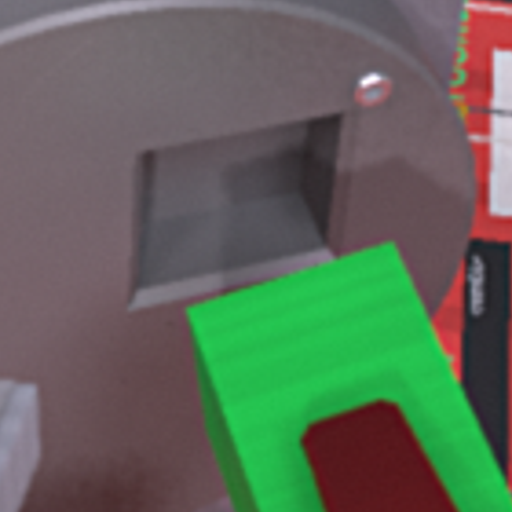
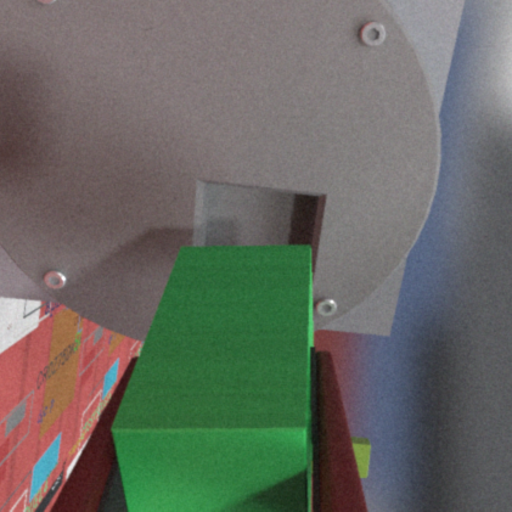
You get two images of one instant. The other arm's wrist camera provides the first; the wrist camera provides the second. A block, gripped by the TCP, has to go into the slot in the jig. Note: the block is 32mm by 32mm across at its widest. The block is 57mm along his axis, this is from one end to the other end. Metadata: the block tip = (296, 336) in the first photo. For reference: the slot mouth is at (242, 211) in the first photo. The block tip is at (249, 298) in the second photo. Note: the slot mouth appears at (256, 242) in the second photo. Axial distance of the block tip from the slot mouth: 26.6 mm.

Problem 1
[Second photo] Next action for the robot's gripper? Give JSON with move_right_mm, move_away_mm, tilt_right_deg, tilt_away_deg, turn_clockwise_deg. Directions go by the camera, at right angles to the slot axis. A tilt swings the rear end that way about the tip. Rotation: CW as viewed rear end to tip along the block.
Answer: {"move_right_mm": -0.4, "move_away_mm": -0.1, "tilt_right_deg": 1, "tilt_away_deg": 0, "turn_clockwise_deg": 9}
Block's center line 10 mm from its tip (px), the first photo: (317, 389)
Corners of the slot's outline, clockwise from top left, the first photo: (147, 159), (347, 119), (329, 257), (140, 299)
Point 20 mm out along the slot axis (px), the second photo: (250, 282)
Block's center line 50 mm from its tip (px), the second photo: (221, 465)
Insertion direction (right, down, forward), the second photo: [-0.01, -0.39, 0.92]
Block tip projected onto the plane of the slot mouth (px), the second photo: (257, 242)
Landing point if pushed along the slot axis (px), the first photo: (243, 209)
